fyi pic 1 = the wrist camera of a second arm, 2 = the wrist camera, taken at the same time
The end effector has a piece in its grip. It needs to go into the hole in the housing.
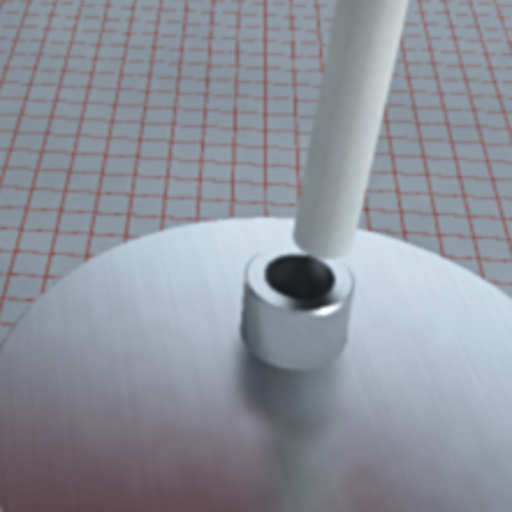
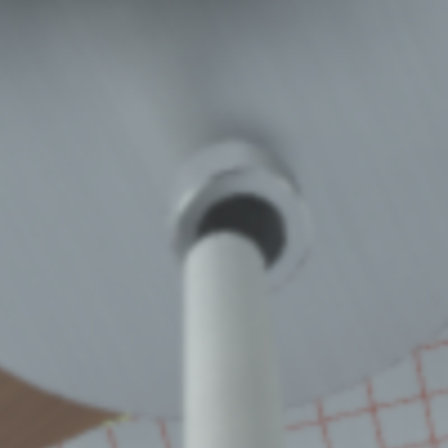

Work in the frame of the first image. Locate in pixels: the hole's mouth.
[299, 276]
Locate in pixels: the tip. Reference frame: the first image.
[322, 239]
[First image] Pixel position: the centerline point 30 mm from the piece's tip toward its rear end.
[362, 45]
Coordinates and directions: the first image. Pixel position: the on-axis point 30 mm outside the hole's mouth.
[321, 85]
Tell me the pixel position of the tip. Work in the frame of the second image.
[225, 270]
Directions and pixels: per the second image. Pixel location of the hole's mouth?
[241, 236]
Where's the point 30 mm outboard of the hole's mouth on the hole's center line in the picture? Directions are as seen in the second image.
[274, 351]
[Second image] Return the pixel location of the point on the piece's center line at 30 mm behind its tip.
[233, 395]
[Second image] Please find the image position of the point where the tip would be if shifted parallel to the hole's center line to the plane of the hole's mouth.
[220, 251]
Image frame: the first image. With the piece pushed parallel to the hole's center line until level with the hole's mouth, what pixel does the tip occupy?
[318, 272]
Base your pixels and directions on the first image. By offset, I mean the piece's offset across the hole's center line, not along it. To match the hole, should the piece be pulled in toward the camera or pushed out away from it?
Pulled in
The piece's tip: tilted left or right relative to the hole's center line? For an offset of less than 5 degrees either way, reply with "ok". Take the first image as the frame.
ok
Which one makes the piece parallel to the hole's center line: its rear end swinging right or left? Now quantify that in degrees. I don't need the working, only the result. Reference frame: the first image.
left, 4 degrees
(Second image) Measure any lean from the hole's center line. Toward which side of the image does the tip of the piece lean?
Right
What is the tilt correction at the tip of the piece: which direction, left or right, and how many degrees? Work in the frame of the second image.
Left, 4°
